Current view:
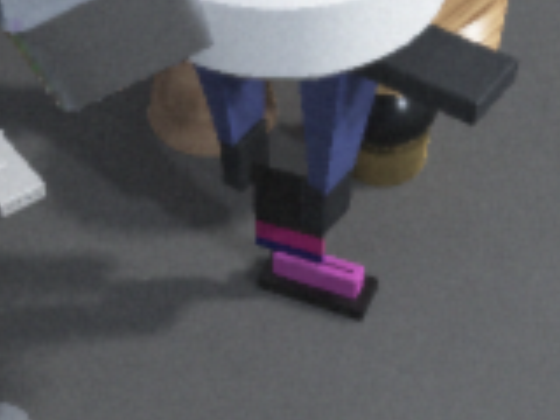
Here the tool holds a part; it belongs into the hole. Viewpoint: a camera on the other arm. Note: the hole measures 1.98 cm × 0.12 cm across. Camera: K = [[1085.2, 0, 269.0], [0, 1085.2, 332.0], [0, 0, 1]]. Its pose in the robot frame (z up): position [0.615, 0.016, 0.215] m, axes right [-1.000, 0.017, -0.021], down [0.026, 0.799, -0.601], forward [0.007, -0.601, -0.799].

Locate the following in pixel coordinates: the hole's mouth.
(317, 260)

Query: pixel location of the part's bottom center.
(289, 254)

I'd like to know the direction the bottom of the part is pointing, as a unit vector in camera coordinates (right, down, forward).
[0.02, 0.60, 0.80]

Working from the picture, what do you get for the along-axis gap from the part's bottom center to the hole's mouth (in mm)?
1.1

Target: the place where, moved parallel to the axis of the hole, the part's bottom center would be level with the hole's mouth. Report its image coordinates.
(289, 256)

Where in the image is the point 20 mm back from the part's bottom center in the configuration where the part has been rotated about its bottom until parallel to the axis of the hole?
(288, 202)

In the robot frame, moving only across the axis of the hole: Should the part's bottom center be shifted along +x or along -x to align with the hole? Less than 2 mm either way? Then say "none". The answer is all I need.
-x

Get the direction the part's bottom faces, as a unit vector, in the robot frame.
[0.00, 0.00, -1.00]

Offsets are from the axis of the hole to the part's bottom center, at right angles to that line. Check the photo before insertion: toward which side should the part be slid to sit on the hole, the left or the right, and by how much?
The right, 7.7 mm

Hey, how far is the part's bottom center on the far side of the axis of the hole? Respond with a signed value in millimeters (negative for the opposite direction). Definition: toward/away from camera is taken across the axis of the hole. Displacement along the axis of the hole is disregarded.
+1.2

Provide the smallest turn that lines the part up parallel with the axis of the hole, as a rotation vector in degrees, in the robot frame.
[0, 0, 0]

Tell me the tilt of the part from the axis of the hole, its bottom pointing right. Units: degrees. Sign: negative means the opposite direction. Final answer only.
0.0

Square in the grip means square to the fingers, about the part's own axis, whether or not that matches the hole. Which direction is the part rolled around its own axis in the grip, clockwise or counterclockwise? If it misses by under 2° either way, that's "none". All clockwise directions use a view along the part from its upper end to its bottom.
Counterclockwise
